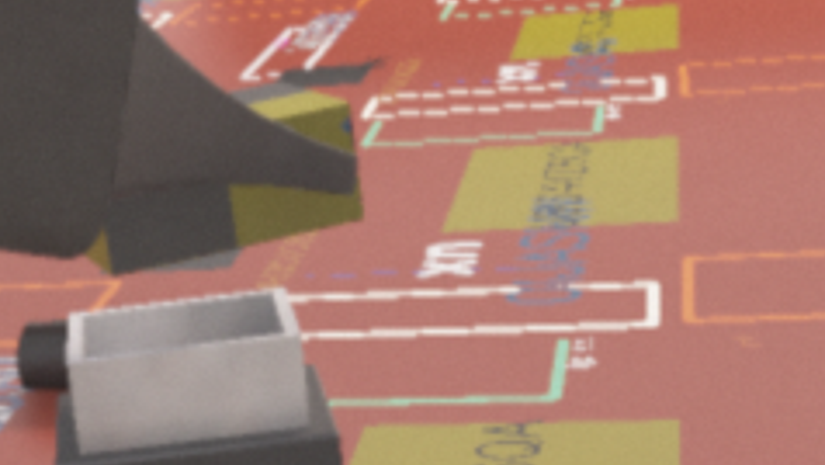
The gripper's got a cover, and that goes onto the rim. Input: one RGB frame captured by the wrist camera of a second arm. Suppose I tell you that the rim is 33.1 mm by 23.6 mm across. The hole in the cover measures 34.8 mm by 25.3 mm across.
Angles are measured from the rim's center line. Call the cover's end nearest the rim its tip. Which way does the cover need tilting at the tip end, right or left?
Left

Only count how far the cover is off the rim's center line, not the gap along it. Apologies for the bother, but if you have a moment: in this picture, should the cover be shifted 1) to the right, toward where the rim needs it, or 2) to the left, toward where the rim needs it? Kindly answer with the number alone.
2
